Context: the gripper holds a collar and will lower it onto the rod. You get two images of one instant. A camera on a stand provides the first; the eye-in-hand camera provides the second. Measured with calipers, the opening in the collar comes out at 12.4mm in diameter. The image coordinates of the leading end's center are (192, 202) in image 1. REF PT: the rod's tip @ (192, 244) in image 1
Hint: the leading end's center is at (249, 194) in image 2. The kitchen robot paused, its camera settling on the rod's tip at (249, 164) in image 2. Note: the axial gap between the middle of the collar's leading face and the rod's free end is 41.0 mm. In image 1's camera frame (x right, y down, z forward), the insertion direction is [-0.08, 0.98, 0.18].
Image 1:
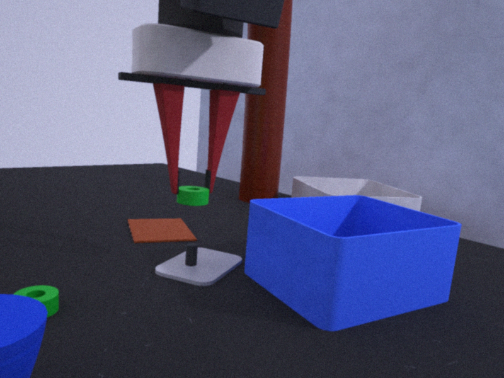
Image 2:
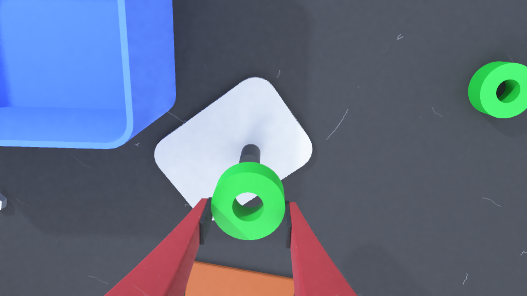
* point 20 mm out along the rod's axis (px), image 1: (193, 223)
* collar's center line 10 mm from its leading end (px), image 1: (193, 191)
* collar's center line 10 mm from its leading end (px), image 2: (248, 204)
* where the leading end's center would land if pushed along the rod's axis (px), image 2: (253, 162)
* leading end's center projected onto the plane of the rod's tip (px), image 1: (190, 244)
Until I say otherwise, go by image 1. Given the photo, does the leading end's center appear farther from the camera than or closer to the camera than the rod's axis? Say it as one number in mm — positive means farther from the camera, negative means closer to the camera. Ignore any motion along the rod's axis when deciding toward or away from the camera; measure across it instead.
-2
